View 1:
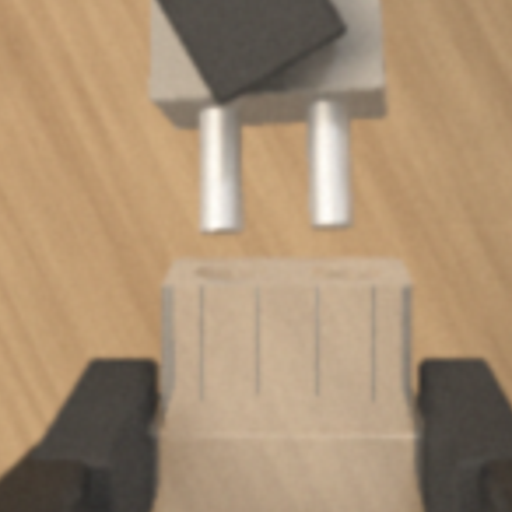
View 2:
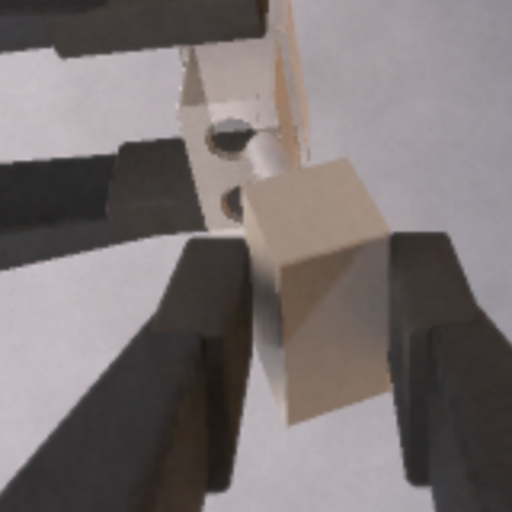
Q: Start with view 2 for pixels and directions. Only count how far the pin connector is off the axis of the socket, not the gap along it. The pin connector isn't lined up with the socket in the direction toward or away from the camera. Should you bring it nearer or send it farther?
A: Farther
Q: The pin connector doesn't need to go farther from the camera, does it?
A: Yes, it does.
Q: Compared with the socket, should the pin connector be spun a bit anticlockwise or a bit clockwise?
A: anticlockwise
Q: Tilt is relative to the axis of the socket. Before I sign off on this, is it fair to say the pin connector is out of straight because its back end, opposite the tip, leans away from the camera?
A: No
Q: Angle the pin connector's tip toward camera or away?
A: toward
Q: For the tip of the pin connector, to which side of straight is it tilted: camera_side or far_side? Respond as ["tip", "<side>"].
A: ["tip", "far_side"]
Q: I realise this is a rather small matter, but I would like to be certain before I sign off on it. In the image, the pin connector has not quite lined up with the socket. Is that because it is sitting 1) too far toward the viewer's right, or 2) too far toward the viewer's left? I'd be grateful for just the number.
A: 1
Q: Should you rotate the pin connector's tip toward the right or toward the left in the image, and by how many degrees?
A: Toward the right, 19°
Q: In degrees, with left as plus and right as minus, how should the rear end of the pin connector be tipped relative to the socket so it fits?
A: +19°
